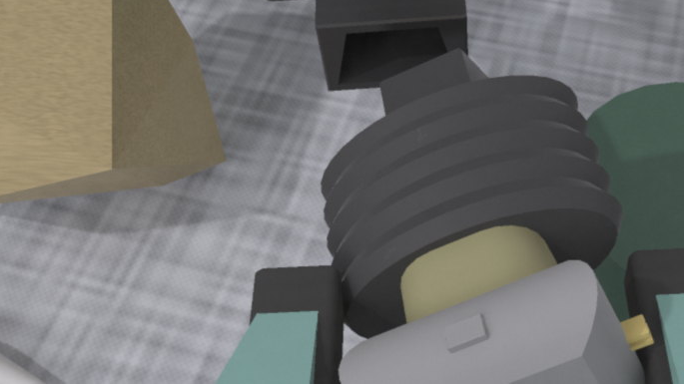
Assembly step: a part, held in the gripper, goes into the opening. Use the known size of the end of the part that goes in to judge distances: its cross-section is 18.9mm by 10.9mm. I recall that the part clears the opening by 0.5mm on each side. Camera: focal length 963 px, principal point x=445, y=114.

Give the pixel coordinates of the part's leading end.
x=432, y=86
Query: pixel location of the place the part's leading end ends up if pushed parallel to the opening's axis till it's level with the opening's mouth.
x=430, y=52
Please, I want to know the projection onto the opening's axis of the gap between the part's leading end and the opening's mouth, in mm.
7 mm
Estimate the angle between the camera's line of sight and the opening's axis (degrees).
46 degrees
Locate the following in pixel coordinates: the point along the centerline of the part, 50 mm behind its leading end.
x=499, y=354
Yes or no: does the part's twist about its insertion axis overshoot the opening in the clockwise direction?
No
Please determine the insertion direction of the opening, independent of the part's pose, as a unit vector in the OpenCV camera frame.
[-0.06, -0.76, 0.64]
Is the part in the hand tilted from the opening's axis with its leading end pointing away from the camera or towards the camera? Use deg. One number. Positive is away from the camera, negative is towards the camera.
7
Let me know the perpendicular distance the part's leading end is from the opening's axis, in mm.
6 mm
